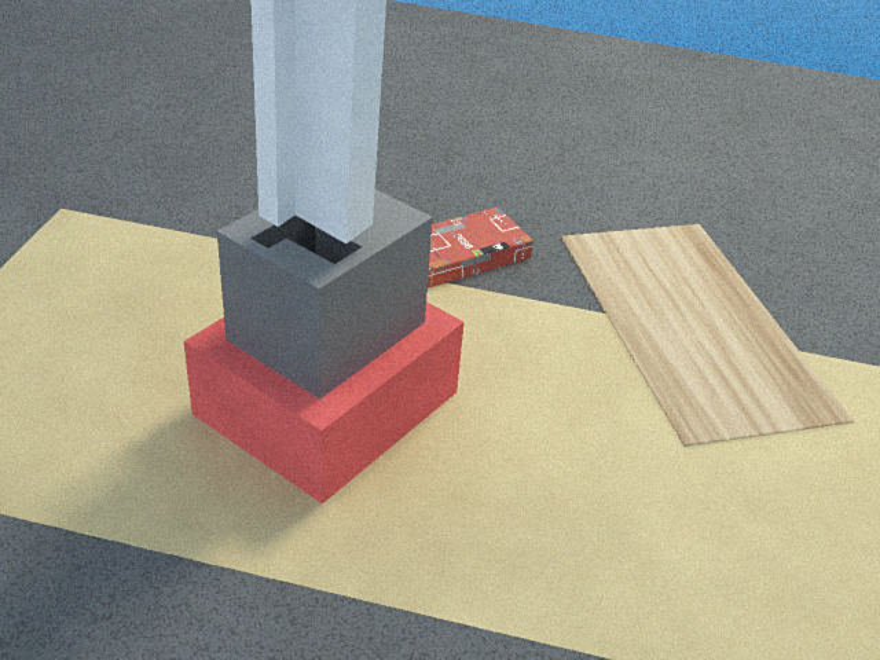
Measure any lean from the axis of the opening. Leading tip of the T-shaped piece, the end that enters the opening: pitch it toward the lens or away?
Toward the lens

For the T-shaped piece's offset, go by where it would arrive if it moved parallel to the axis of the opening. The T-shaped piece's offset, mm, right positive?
3.7 mm

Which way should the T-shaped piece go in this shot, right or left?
It should go left.

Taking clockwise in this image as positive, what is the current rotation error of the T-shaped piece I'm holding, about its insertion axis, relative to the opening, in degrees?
-3°

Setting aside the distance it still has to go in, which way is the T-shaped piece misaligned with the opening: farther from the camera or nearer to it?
Farther

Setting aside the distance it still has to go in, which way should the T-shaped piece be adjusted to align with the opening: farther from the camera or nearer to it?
Nearer

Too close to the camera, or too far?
Too far.
